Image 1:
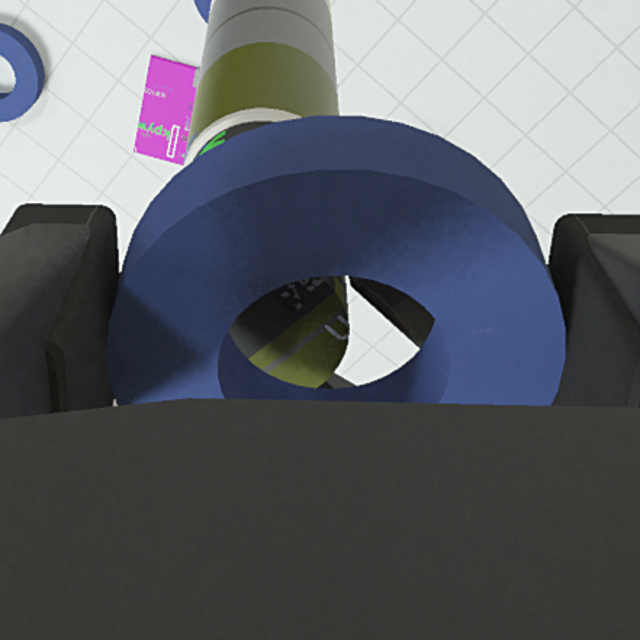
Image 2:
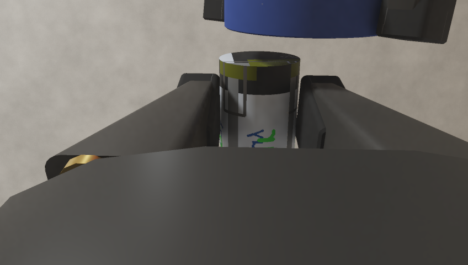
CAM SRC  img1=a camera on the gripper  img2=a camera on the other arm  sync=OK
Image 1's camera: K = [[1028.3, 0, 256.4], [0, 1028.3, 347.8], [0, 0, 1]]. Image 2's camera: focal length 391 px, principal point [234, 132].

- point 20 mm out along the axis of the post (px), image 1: [249, 481]
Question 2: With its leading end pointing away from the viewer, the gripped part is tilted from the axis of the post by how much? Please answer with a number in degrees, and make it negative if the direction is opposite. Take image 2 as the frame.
0
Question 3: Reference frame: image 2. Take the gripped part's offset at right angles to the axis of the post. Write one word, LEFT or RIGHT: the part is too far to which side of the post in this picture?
RIGHT
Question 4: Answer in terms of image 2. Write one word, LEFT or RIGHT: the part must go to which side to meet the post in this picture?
LEFT
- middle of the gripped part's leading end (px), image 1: [330, 307]
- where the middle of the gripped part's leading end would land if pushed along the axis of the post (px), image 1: [328, 265]
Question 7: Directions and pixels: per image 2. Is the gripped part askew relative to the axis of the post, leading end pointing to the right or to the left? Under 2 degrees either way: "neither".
neither
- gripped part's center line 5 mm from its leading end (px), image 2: [308, 3]
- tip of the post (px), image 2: [259, 58]
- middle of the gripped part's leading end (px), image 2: [306, 27]
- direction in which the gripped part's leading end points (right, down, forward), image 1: [0.03, -0.62, 0.78]
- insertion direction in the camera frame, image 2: [0.00, 0.93, 0.37]
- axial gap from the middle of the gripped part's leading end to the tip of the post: 6.6 mm
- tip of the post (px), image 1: [256, 334]
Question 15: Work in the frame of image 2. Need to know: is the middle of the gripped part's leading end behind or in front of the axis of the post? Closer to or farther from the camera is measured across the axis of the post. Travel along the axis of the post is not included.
behind
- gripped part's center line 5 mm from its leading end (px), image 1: [331, 342]
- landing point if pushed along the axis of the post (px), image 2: [304, 56]
